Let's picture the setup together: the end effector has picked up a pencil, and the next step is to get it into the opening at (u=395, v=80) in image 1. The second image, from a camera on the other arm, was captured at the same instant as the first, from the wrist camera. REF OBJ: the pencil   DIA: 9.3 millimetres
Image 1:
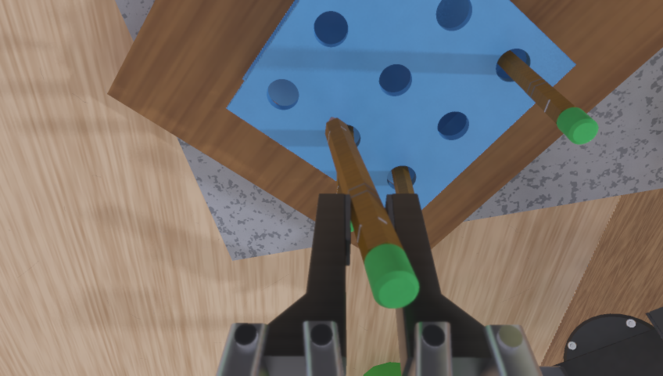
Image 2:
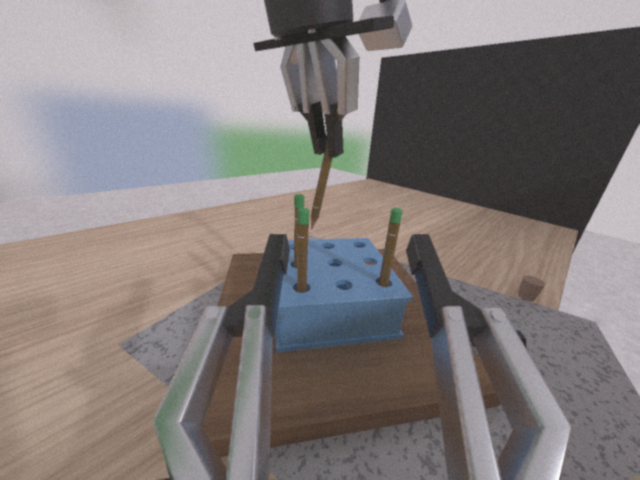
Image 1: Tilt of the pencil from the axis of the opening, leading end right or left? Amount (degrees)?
Left, 8°
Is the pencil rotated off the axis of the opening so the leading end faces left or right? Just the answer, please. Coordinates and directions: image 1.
Left
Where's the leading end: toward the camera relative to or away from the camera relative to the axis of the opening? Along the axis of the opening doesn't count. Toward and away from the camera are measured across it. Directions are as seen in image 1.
Away
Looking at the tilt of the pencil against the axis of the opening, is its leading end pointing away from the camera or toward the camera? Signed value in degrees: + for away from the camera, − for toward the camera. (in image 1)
5
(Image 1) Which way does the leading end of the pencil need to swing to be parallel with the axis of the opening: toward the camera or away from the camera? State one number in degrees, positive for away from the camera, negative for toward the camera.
-5
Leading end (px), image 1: (331, 117)
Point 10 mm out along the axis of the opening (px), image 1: (397, 87)
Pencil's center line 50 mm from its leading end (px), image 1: (348, 163)
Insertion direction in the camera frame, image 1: [0.01, -0.53, 0.85]
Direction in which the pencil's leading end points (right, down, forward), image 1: [-0.11, -0.44, 0.89]
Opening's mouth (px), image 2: (335, 262)
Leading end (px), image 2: (311, 229)
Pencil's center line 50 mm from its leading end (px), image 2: (322, 183)
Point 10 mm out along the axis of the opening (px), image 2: (335, 254)
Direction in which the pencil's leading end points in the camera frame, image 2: [-0.23, 0.89, 0.40]
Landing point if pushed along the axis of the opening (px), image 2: (310, 254)
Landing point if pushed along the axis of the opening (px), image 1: (332, 93)
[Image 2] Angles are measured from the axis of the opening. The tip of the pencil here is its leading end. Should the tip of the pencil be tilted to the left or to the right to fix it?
The tip should be tilted to the right.
